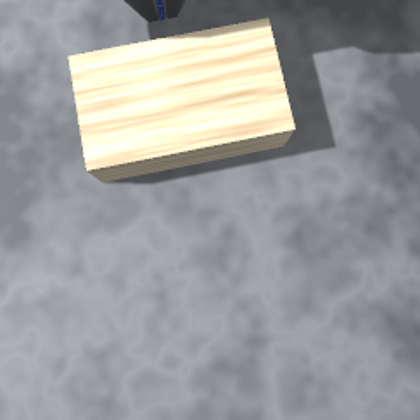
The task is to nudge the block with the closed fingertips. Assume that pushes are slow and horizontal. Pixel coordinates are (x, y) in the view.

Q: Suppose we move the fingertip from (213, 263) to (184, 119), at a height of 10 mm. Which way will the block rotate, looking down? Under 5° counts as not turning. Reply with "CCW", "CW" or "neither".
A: neither
